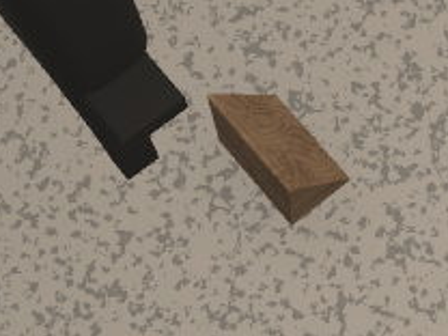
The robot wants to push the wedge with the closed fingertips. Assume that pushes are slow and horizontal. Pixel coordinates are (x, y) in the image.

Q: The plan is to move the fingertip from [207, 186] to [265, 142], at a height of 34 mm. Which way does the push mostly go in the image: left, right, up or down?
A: right

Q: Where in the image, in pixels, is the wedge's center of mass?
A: [274, 153]

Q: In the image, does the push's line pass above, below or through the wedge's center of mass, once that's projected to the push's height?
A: Through it

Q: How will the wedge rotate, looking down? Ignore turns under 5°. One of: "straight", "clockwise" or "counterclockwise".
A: straight
